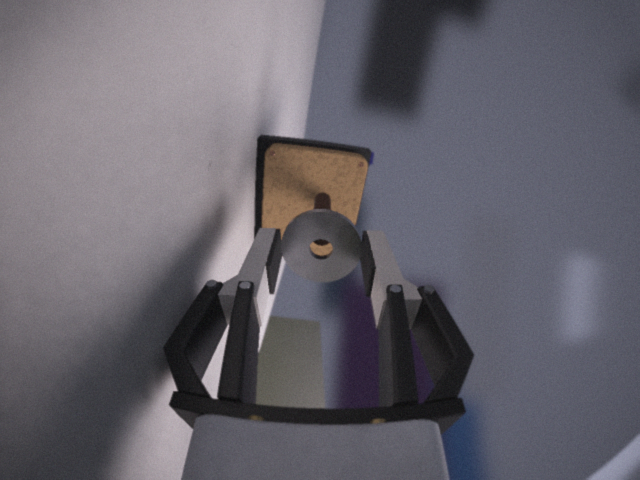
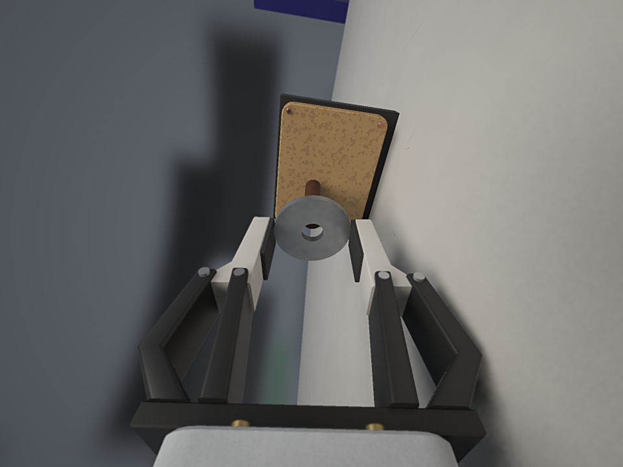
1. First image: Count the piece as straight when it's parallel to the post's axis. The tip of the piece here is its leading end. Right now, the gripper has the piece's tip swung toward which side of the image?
Right
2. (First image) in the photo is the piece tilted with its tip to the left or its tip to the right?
right
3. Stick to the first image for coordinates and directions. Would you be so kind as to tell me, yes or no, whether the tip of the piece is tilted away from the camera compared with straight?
Yes
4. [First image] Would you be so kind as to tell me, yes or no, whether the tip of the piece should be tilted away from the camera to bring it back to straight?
No
